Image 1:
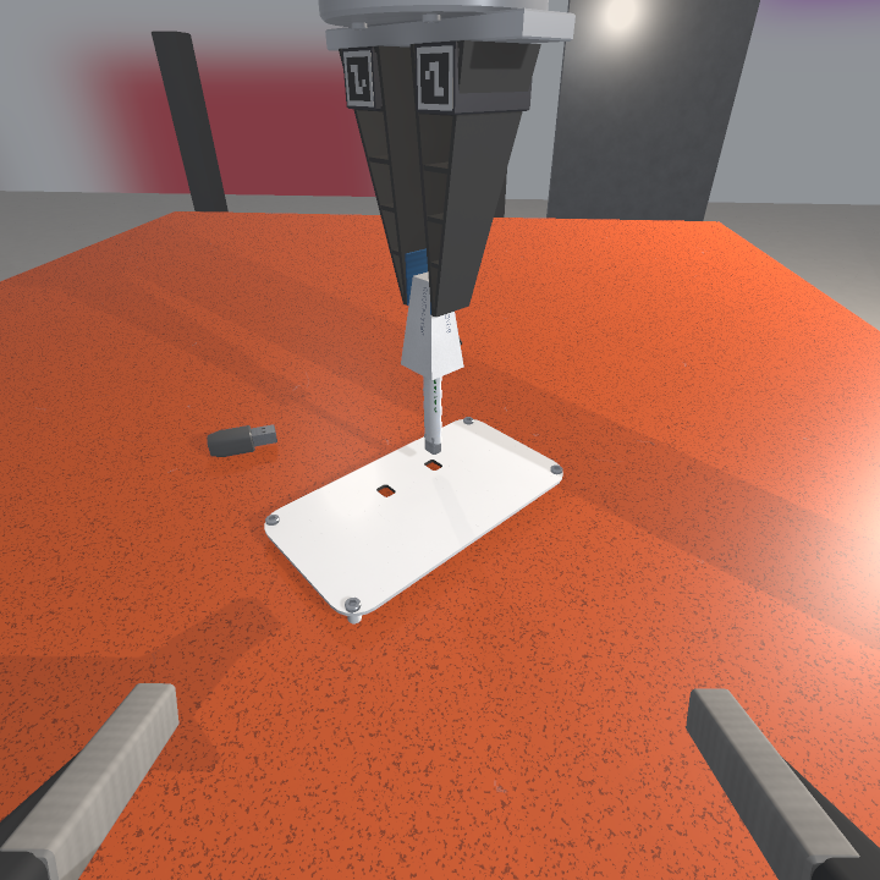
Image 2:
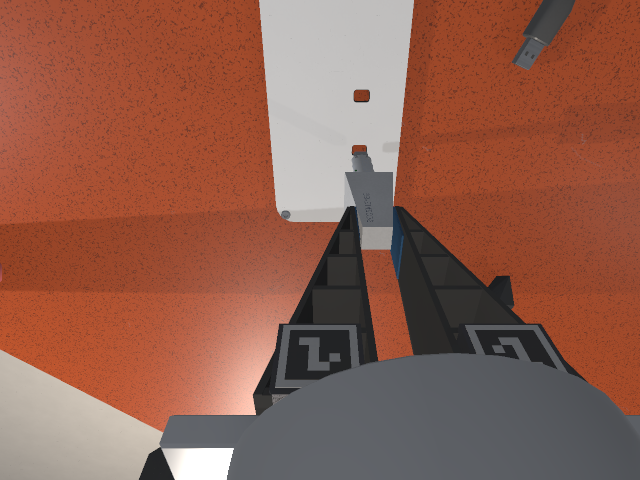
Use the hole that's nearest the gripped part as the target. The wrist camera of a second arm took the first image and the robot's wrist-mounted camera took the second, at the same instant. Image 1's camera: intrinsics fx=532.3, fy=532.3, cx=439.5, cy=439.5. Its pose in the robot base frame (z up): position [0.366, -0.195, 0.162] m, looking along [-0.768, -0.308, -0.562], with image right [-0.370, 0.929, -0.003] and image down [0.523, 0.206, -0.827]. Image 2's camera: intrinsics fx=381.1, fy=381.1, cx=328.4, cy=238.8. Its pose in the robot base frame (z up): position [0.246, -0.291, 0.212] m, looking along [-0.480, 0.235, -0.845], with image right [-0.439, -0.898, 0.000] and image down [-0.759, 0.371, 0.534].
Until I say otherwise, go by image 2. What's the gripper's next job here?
It's lined up and straight, so guide it straight in.
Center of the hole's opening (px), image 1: [433, 465]
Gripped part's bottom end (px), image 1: [433, 450]
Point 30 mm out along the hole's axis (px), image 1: [432, 412]
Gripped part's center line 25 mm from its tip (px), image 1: [432, 404]
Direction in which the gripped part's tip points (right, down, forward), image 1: [0.00, 0.83, 0.56]
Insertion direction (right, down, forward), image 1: [0.00, 0.83, 0.56]
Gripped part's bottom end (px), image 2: [360, 156]
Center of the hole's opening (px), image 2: [359, 150]
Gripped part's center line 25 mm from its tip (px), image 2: [364, 174]
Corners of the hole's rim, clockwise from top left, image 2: [352, 145], [366, 145], [366, 155], [352, 155]
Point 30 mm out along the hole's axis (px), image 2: [363, 171]
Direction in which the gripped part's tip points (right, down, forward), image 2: [0.00, -0.53, 0.85]
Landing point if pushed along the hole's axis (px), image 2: [359, 150]
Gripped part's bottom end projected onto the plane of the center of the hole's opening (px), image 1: [433, 465]
